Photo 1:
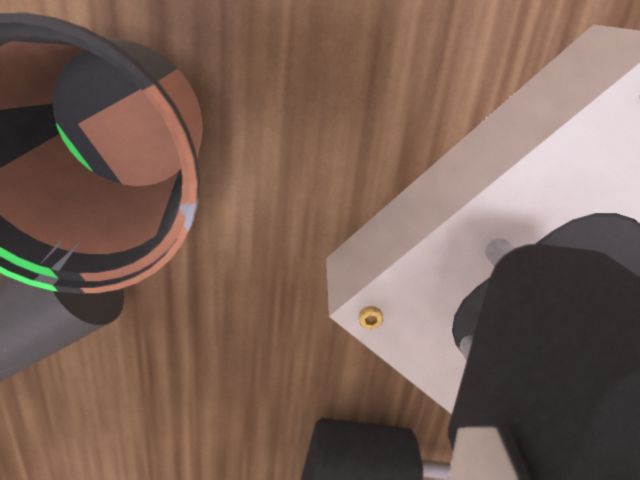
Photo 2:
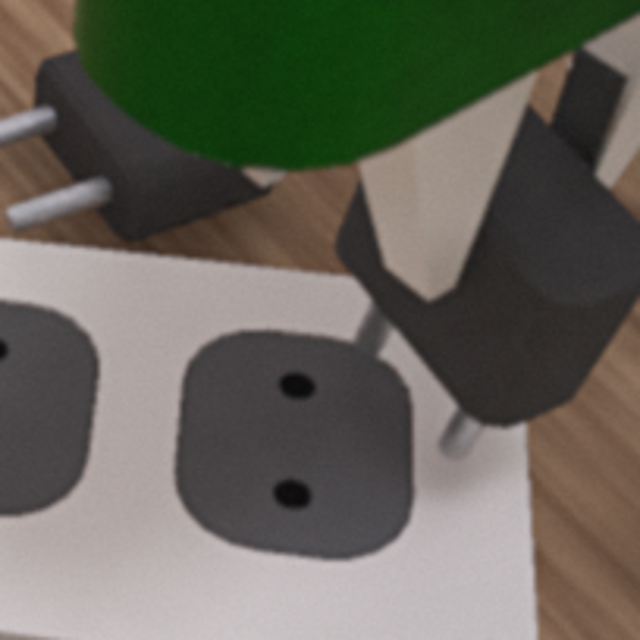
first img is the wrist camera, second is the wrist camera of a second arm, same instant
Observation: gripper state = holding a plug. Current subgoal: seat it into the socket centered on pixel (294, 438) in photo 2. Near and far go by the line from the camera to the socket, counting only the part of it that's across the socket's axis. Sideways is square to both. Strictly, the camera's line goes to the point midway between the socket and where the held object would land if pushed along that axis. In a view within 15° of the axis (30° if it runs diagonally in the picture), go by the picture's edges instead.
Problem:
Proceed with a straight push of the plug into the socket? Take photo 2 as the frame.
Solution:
No. Tilt the plug's tail end 6° left and 4° away from the camera, pivoting on its tip. Roll it 38° clockwise, as seen from its tail end. Shift the plug 12.8 mm left and 10.8 mm toward the camera. Then slide it straight in.

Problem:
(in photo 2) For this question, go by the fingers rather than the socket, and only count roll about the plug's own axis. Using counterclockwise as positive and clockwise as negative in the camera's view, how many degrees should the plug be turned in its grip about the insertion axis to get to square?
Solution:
+7°

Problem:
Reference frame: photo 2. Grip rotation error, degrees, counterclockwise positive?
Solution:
-7°
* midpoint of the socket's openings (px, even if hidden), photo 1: (561, 310)
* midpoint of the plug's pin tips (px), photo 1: (483, 298)
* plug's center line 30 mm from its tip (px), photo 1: (565, 416)
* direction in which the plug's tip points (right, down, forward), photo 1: [-0.01, -0.36, 0.93]
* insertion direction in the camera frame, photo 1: [-0.01, -0.47, 0.88]
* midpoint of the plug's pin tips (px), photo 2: (409, 395)
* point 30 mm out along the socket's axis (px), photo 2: (332, 287)
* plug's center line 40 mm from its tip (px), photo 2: (509, 206)
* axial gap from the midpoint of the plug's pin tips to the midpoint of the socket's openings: 2.3 mm
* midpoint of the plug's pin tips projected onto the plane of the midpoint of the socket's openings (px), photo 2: (405, 406)
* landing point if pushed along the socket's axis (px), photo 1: (479, 290)

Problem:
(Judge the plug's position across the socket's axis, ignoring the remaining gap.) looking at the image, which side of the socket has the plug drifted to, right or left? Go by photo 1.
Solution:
left

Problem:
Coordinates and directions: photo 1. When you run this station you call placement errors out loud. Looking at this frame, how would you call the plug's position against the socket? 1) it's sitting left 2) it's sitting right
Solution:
1
